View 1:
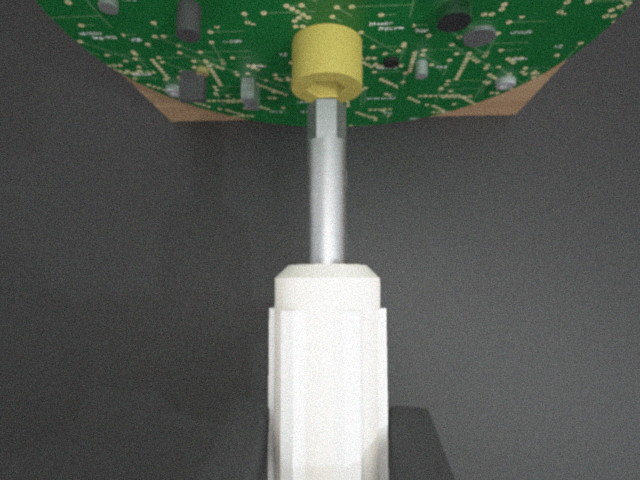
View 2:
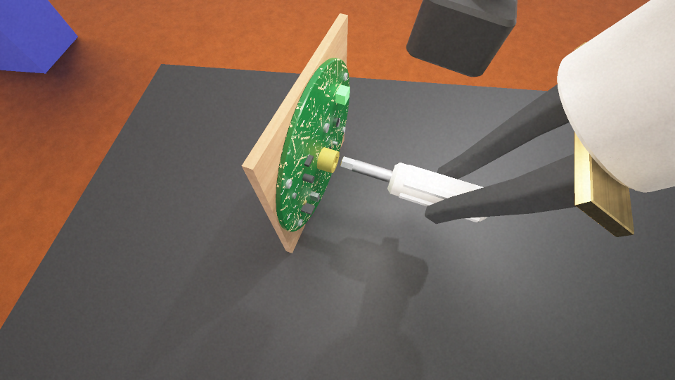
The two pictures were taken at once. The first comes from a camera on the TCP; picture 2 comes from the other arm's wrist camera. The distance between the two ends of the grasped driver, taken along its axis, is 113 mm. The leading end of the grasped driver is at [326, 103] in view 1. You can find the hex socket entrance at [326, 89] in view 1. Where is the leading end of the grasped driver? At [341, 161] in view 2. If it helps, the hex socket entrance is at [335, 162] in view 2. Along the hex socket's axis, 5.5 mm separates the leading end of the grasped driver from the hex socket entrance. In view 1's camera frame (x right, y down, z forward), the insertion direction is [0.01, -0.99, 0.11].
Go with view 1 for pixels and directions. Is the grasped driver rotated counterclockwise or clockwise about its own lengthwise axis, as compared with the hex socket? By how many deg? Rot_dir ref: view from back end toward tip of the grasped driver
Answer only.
Clockwise, 2°

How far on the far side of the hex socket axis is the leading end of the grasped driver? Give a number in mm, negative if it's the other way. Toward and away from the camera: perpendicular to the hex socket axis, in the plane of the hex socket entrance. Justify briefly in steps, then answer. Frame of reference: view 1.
View 1: tip at [326, 103], hex socket at [326, 89]
View 2: tip at [341, 161], hex socket at [335, 162]
Let g be the gap along the axis, d the offset away from view 1's camera, and s the offset to the right in view 1
s ≈ -0.1 mm
In view 1 it looks 3.3 mm out along the axis: 0.9 g + 0.43 d = 3.3
In view 2 it looks -2.2 mm across the axis (down is positive): 0.58 d - 0.81 s = -2.2
Solving: g = 5.5 mm, d = -3.9 mm
Final answer: -3.9

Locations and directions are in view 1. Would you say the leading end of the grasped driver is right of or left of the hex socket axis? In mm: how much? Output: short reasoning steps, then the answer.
Tip at [326, 103], hex socket at [326, 89]
Gap along the axis ≈ 5.5 mm
Pushed straight in, it lands at [326, 82]
Its miss has a component of 0.2 px left
Scale that way ≈ 3.95 px/mm
Offset = 0.2 / 3.95 = 0.1 mm
Final answer: Left, 0.1 mm

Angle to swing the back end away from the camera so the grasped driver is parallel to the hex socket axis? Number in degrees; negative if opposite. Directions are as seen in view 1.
-1

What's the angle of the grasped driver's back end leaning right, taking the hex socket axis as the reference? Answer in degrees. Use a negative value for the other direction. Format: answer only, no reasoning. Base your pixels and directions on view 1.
0

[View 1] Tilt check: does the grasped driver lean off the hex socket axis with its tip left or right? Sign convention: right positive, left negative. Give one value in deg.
0
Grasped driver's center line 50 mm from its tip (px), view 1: [327, 307]
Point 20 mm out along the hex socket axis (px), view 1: [326, 165]
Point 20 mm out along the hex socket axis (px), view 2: [359, 169]
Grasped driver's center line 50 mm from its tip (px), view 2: [403, 180]
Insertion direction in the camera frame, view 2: [-0.94, -0.31, 0.17]
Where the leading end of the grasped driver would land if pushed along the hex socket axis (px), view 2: [335, 159]
